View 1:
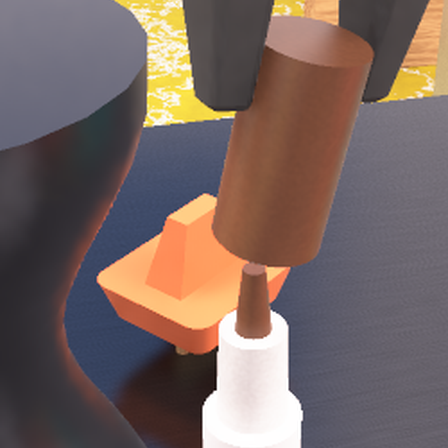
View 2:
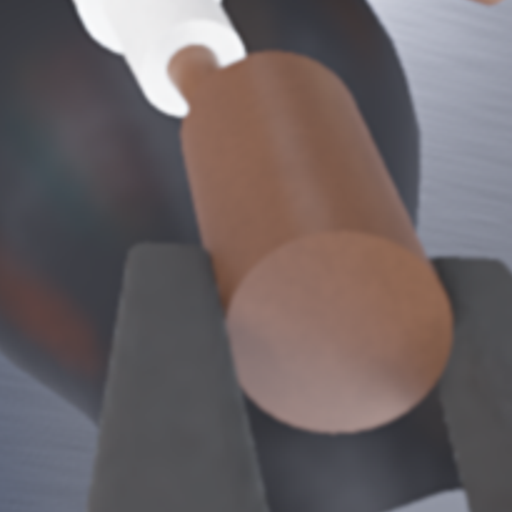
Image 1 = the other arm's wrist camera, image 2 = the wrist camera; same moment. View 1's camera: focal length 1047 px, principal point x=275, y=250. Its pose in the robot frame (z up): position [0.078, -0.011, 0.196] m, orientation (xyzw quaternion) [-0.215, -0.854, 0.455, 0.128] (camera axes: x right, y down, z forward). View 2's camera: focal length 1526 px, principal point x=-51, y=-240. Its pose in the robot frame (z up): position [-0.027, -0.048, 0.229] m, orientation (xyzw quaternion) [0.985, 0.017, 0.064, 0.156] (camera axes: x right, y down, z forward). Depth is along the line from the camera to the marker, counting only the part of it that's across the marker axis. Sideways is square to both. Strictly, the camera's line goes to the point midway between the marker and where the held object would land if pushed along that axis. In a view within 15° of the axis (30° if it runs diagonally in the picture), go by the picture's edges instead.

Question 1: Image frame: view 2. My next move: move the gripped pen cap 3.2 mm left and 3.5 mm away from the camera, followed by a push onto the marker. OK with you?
No. Tilt the gripped pen cap's tail end 6 degrees right and 9 degrees away from the camera, pivoting on its leading end. Then make that move, and push it straight on.
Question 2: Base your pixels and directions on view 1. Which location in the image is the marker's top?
x=254, y=268
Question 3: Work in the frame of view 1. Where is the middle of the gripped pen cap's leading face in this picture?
x=265, y=236
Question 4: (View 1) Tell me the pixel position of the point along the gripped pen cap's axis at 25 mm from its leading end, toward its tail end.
x=306, y=71
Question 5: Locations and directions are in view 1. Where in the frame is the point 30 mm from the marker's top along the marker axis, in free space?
x=256, y=78
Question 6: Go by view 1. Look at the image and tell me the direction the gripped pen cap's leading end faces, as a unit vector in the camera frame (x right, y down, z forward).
[-0.21, 0.82, 0.53]
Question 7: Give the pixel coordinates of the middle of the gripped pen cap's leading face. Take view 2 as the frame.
x=269, y=132
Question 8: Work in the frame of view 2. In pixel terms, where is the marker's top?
x=225, y=128
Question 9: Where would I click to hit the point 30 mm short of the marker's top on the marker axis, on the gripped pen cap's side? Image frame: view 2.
x=343, y=346
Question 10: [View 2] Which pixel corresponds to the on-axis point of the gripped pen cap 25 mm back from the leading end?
x=326, y=297
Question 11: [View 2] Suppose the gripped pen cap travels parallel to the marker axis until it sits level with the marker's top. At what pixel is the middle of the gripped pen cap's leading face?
x=240, y=82
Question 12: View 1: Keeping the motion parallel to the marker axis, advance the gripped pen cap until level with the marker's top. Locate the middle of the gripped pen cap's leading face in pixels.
x=264, y=286
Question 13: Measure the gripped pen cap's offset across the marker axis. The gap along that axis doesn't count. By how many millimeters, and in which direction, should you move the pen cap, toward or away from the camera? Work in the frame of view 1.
4.6 mm away from the camera
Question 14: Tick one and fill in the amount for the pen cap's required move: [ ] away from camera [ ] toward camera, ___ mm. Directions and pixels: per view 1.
Away from camera, 4.6 mm
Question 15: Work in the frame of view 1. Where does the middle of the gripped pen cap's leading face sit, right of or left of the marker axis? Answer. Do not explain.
Right
